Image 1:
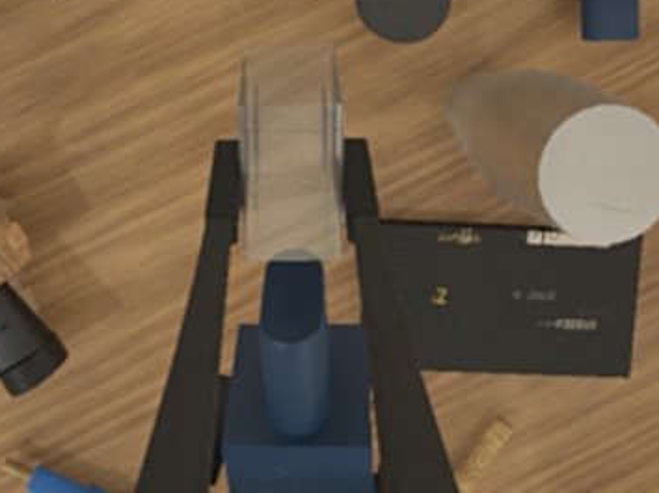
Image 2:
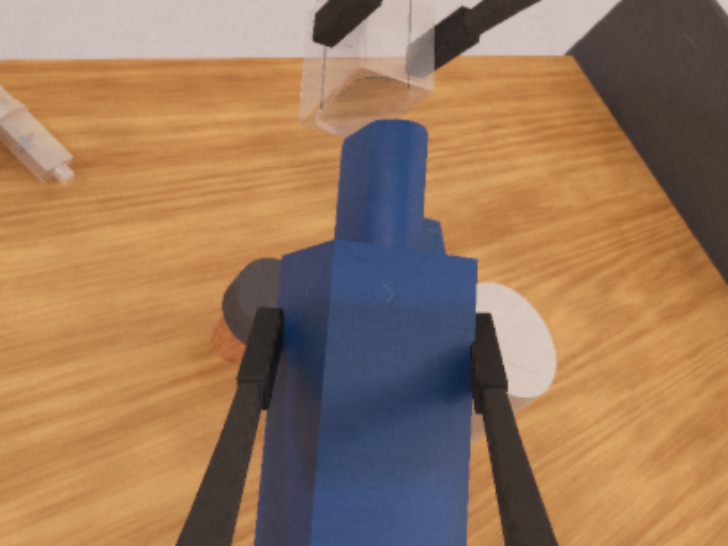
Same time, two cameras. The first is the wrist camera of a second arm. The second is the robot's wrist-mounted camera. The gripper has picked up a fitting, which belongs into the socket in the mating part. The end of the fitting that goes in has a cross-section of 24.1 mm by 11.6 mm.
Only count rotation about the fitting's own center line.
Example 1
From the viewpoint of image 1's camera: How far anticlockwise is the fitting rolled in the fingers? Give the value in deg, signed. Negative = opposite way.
+24.8
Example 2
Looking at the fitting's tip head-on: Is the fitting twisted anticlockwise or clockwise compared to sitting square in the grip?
anticlockwise
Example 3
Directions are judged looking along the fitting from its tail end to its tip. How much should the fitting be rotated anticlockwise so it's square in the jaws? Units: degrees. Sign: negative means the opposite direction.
+24.8
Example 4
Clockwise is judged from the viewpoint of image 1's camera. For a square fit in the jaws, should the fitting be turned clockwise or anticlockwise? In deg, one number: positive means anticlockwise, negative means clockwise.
-24.8
